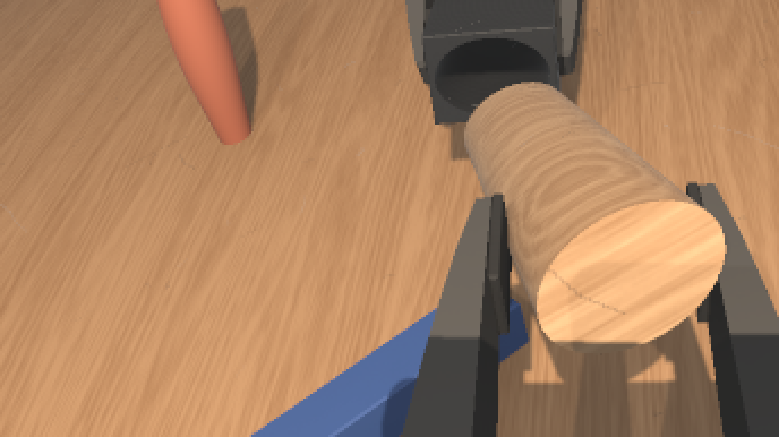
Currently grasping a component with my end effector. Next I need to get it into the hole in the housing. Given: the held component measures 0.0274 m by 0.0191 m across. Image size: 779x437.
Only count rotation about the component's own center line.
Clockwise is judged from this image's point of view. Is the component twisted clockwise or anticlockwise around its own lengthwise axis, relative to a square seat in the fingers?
anticlockwise
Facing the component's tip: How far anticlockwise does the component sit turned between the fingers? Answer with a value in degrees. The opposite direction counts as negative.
-23
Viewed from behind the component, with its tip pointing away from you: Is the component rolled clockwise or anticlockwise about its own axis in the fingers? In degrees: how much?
anticlockwise, 23 deg
